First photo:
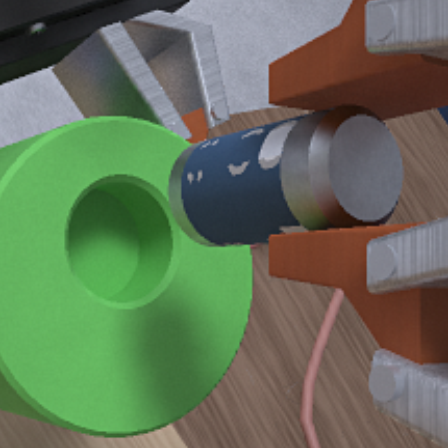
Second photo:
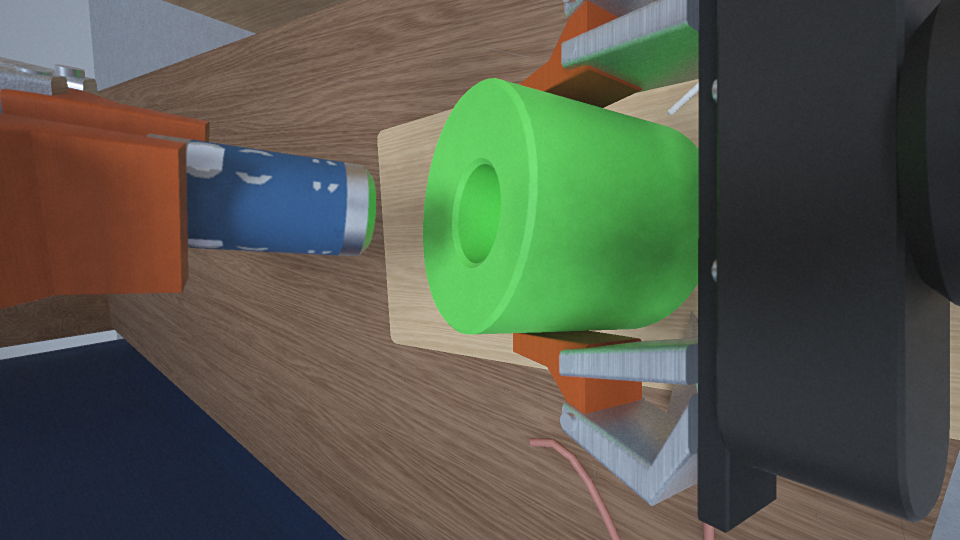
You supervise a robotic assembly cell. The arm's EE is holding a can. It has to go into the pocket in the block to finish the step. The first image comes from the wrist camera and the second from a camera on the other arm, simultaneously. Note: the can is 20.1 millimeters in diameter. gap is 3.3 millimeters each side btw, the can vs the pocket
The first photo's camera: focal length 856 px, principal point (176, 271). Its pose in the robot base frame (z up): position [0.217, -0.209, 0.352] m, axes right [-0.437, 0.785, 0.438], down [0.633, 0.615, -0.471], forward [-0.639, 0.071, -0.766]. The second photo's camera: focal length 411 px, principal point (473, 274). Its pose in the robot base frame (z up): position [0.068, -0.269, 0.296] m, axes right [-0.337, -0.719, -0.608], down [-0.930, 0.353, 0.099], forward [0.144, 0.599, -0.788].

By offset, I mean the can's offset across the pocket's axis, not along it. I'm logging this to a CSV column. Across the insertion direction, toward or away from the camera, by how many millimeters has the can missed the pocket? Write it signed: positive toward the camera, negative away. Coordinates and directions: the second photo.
7
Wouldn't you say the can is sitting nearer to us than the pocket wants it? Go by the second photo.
Yes
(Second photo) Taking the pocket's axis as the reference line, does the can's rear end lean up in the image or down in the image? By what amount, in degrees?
0°
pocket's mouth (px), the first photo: (125, 241)
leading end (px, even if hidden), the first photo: (206, 195)
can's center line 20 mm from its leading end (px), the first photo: (275, 183)
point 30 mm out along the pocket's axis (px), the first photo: (206, 233)
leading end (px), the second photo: (367, 212)
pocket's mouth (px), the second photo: (473, 213)
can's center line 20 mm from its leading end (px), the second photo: (268, 202)
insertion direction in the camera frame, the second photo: [0.90, 0.03, 0.44]
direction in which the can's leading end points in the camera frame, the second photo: [0.90, 0.03, 0.44]
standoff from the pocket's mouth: 30 mm
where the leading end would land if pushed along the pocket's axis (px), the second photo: (484, 223)
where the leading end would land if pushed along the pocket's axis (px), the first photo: (126, 207)
